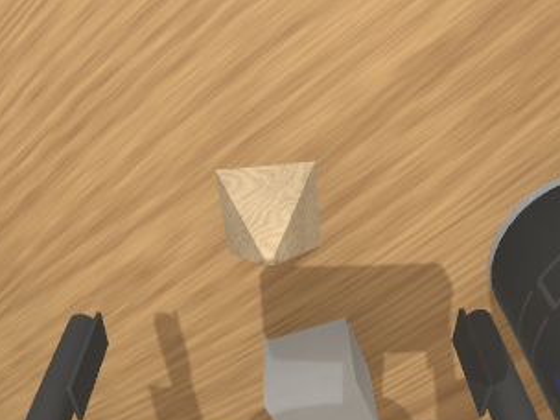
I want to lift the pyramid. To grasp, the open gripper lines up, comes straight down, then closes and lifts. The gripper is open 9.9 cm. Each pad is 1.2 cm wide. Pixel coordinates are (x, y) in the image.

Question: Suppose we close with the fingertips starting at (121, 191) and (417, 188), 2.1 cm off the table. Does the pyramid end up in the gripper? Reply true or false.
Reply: false
